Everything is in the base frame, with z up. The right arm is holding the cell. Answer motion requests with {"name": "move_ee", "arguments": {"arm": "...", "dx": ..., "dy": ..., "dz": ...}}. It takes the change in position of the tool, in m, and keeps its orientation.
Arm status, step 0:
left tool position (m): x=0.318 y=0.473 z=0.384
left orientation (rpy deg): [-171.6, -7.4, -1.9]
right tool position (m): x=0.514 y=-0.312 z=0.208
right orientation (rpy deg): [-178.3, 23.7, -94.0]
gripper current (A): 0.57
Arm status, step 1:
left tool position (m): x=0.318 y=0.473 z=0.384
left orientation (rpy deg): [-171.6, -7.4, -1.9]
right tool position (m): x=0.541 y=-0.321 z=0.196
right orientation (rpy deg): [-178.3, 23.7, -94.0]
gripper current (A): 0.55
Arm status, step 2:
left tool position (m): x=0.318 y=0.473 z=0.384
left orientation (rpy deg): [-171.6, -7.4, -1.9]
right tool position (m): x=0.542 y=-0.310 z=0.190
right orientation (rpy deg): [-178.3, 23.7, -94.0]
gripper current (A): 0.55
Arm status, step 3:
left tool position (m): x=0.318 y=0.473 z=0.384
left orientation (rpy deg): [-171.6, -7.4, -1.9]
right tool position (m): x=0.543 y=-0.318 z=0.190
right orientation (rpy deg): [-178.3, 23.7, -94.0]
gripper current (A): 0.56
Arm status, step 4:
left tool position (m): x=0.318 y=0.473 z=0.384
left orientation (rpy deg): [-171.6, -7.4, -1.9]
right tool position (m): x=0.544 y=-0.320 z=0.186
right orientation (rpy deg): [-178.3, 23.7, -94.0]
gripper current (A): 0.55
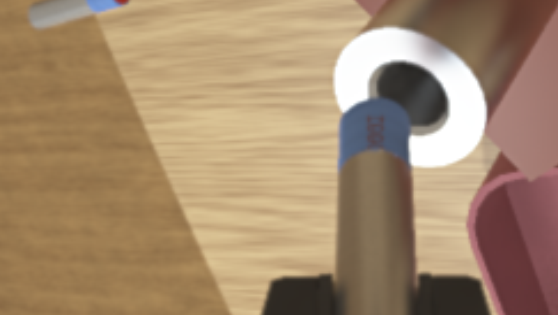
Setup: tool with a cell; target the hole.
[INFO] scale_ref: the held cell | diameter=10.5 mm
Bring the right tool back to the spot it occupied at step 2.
{"name": "move_ee", "arguments": {"arm": "right", "dx": -0.002, "dy": 0.010, "dz": 0.004}}

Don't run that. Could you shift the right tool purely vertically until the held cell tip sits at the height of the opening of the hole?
{"name": "move_ee", "arguments": {"arm": "right", "dx": 0.000, "dy": 0.000, "dz": -0.010}}
